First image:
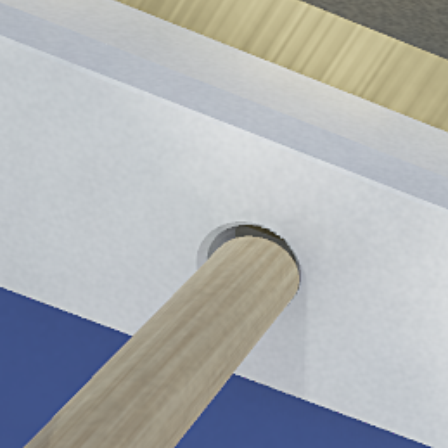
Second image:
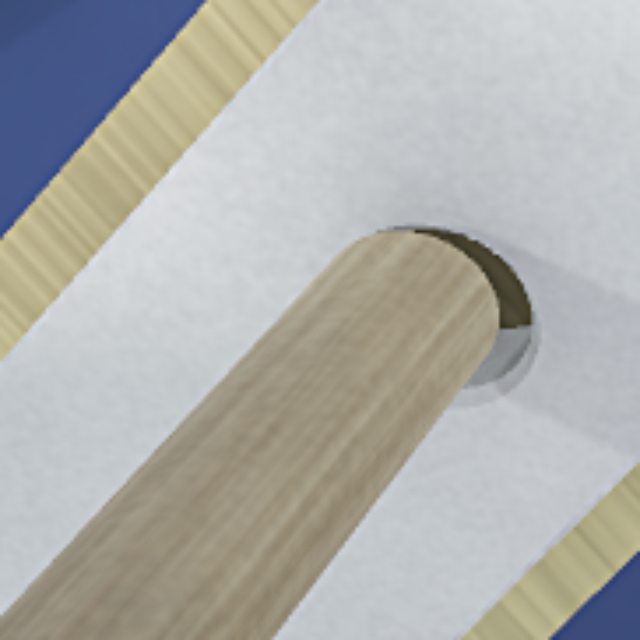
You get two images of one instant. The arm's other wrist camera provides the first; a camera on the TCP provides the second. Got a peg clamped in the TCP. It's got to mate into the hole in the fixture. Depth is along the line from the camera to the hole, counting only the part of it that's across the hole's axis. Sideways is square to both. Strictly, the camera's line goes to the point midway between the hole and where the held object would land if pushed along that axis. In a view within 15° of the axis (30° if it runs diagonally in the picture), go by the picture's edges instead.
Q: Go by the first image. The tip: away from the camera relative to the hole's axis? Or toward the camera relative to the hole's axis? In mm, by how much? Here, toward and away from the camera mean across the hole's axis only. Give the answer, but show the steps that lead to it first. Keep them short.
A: The first image: tip at x=259, y=270, hole at x=248, y=269
The second image: tip at x=418, y=299, hole at x=434, y=318
Let g be the gap along the axis, d the offset away from the first image's camera, and s the offset downward in the first image
s ≈ 0.9 mm
In the first image it looks -0.7 mm out along the axis: 0.65 g + 0.76 d = -0.7
In the second image it looks -1.4 mm across the axis (right is positive): 0.9 d + 0.43 s = -1.4
Solving: g = 1.2 mm, d = -2.0 mm
Answer: toward, 2.0 mm
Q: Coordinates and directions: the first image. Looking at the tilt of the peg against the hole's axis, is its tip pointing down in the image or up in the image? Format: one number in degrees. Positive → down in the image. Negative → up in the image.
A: -3
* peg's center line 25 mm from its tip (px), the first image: x=132, y=414
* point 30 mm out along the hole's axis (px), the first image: x=73, y=435
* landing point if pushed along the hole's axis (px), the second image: x=430, y=285
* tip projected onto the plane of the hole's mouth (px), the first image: x=265, y=264
